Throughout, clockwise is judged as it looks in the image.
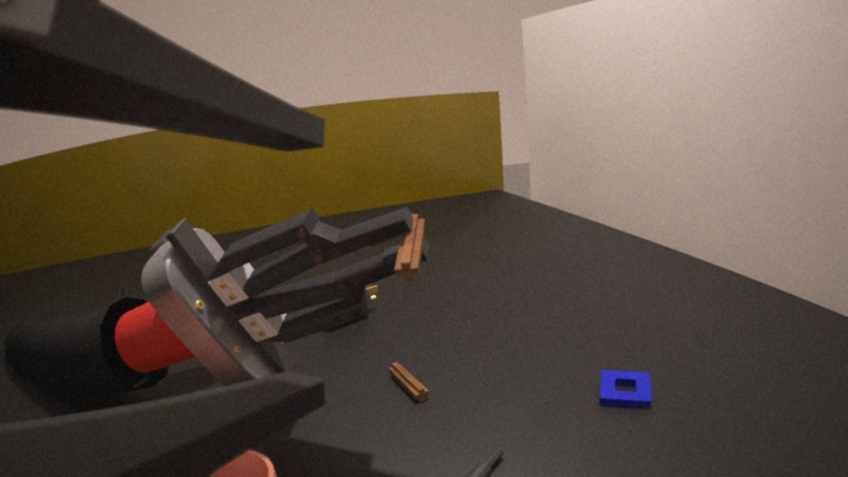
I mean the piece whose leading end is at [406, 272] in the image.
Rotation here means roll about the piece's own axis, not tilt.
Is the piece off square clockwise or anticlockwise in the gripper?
clockwise

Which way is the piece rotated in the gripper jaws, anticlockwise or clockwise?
clockwise
